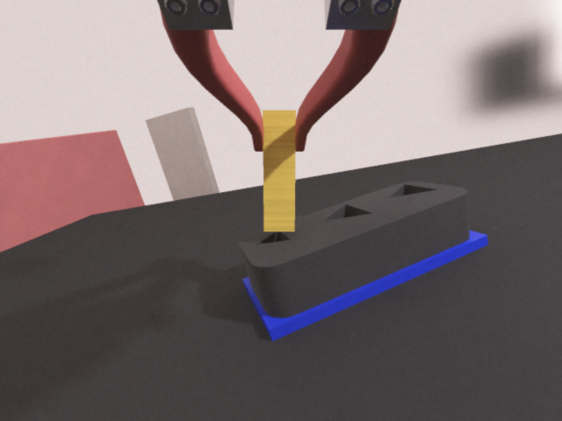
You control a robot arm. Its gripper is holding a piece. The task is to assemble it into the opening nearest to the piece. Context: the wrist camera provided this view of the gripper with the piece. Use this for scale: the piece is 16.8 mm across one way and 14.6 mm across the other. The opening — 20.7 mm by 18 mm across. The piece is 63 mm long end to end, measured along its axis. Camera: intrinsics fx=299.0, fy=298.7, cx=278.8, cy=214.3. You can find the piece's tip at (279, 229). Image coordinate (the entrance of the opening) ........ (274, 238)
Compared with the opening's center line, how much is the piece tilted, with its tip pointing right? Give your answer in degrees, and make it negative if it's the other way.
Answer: -13.6
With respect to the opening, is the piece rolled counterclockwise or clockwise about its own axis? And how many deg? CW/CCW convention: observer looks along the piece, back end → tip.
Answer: Counterclockwise, 10.0°
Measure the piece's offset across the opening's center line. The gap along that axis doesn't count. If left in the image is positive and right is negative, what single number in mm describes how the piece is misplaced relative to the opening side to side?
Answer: -3.8 mm
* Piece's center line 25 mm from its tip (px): (279, 184)
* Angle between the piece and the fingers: 63.2°
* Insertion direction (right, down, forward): [0.23, 0.93, 0.29]
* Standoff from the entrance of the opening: 4.8 mm
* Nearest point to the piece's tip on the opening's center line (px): (272, 230)
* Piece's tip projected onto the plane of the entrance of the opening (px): (281, 236)
